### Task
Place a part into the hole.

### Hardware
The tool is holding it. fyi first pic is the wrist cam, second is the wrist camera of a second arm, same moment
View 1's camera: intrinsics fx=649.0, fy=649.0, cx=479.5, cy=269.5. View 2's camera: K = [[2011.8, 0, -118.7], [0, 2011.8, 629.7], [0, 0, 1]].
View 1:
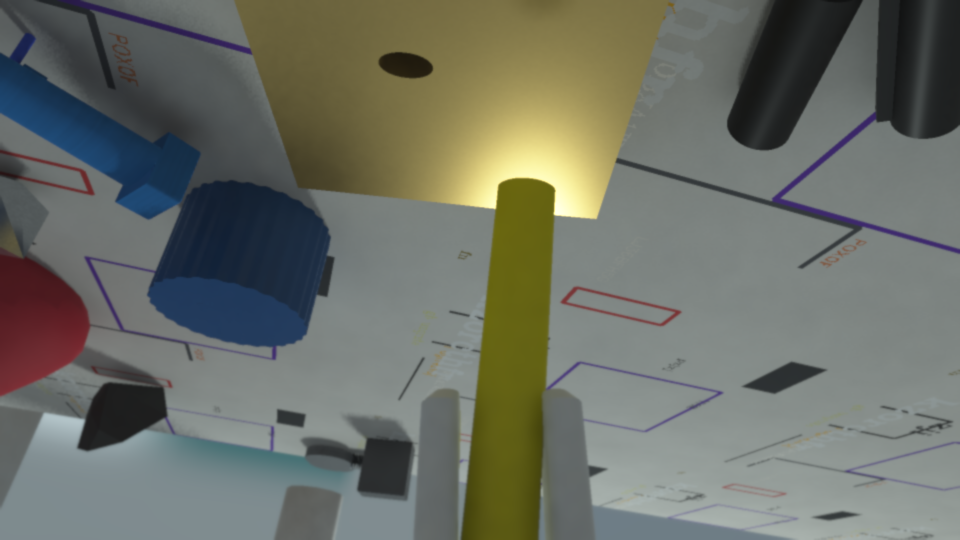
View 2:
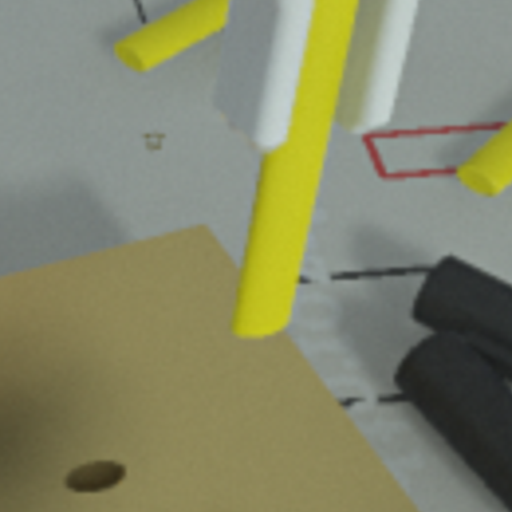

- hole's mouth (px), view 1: (405, 65)
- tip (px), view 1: (526, 185)
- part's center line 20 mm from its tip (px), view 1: (517, 305)
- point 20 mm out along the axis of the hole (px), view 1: (384, 159)
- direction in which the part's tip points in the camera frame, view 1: [0.10, -0.86, 0.50]
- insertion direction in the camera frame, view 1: [0.10, -0.86, 0.50]
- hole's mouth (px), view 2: (95, 476)
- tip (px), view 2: (259, 325)
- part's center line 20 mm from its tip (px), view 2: (283, 206)
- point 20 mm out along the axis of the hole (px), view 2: (108, 372)
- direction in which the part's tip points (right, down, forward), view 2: [0.00, 0.63, 0.78]
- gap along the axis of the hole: 21.6 mm
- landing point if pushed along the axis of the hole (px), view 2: (236, 439)
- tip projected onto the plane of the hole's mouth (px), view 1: (535, 81)

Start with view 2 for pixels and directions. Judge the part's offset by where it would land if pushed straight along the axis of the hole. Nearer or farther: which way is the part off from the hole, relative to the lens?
Farther

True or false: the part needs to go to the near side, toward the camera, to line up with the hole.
True

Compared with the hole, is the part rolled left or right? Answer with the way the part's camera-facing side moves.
right

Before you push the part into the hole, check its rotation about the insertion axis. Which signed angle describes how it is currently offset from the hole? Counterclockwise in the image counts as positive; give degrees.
+2.3°

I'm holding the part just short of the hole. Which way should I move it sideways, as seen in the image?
Left.

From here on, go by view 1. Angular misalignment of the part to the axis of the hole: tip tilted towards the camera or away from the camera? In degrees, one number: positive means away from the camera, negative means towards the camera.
0.1
